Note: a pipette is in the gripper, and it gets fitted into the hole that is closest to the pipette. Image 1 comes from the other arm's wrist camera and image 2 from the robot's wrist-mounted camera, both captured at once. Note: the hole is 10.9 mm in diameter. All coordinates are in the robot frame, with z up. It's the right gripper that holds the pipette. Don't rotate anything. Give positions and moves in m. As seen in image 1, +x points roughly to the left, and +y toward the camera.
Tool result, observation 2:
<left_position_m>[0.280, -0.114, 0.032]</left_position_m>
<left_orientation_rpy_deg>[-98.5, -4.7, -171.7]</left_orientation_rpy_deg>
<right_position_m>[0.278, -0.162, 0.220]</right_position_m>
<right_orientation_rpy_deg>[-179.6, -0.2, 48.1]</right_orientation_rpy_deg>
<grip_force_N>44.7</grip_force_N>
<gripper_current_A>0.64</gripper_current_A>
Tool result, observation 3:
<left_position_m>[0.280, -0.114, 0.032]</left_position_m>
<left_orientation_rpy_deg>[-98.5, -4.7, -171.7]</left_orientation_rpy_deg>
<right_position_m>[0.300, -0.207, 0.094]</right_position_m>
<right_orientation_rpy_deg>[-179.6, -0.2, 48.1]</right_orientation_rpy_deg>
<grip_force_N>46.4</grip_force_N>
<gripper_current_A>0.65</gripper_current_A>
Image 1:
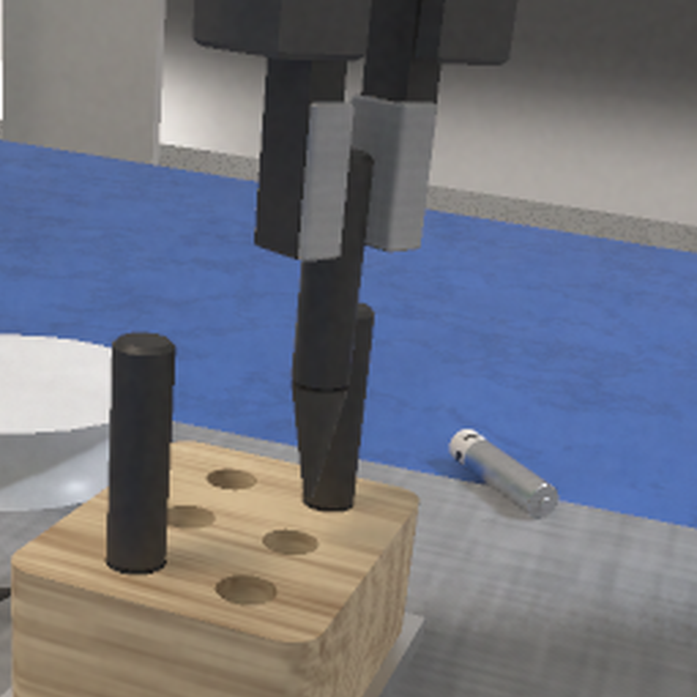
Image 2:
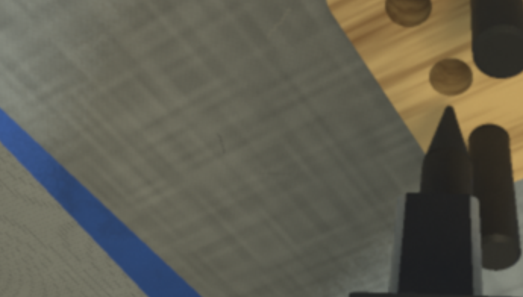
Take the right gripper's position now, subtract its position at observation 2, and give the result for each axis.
[0.022, -0.045, -0.126]

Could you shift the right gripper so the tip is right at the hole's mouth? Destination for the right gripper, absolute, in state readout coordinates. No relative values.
[0.302, -0.205, 0.085]

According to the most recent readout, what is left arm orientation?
[-98.5, -4.7, -171.7]
